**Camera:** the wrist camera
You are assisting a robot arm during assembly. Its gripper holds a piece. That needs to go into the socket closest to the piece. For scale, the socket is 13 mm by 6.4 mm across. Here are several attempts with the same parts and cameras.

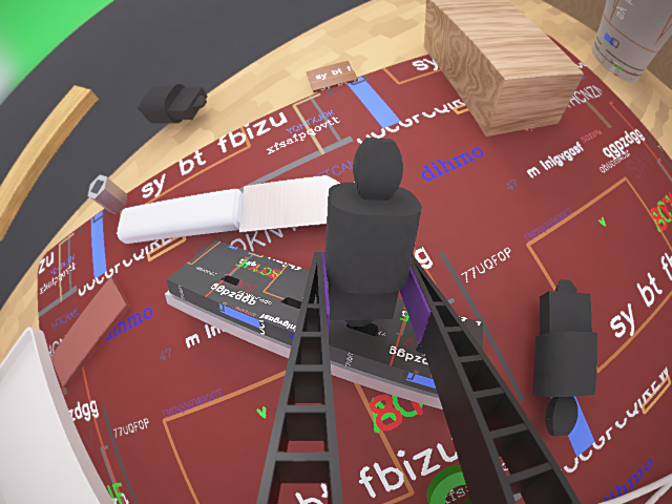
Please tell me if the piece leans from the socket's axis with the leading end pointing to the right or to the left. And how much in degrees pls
3° right

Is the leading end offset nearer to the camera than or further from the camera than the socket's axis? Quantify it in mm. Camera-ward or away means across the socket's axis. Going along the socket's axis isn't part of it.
0.4 mm further

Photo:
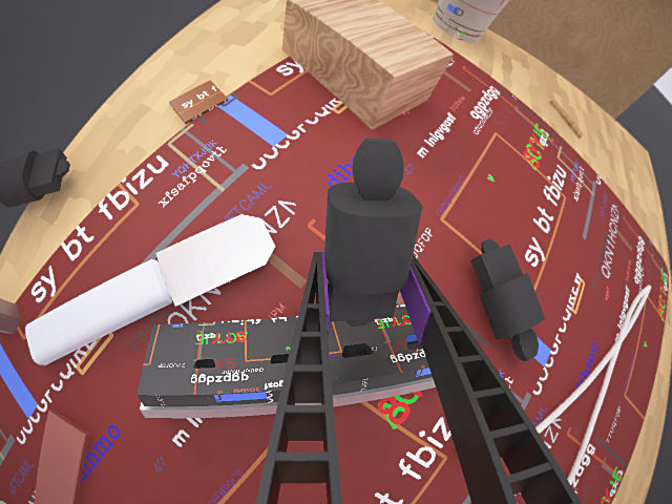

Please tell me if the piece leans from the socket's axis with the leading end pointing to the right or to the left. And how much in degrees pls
0°

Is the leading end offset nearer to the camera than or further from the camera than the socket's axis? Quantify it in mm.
3.2 mm further

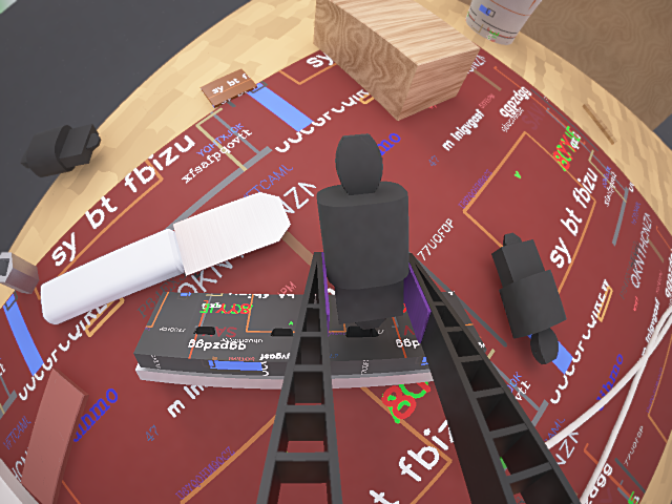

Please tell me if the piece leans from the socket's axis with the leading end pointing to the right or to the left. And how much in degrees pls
10° right
